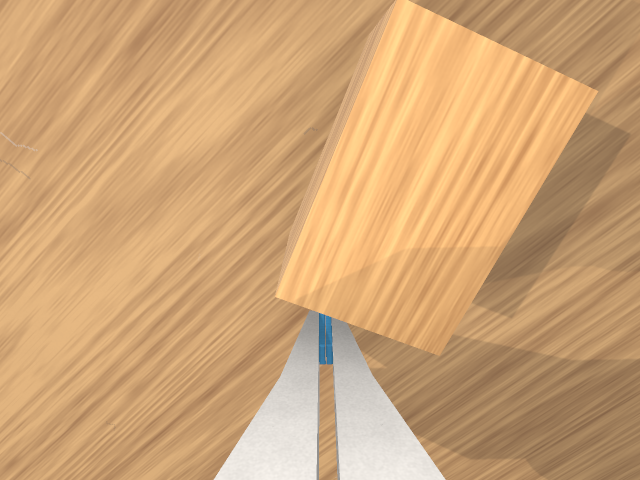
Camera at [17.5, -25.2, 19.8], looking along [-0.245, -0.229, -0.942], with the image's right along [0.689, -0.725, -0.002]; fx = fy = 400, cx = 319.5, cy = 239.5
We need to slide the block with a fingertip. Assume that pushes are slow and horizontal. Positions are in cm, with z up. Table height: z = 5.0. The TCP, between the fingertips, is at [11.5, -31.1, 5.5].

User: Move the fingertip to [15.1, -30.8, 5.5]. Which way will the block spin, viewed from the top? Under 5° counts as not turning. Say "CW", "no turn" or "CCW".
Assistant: CCW
